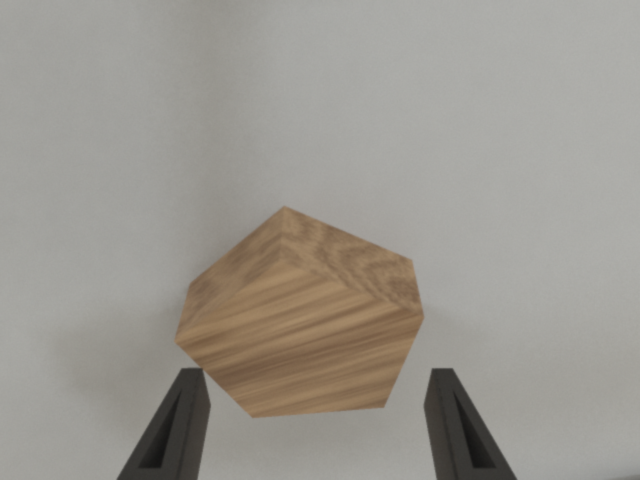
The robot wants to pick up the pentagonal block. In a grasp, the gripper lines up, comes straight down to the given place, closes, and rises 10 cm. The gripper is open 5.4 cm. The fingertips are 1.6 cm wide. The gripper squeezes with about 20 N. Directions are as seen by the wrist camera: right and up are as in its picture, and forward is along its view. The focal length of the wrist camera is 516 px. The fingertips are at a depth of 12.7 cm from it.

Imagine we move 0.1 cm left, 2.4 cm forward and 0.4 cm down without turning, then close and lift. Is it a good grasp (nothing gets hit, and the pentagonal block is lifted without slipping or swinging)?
Yes.

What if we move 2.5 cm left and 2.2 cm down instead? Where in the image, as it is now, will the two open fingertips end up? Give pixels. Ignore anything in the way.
(106, 475) and (326, 475)

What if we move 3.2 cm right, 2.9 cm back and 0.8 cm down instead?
(343, 474) and (629, 474)

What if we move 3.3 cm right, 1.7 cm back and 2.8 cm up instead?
(347, 279) and (602, 280)

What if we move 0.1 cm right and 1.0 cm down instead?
(212, 429) and (432, 429)
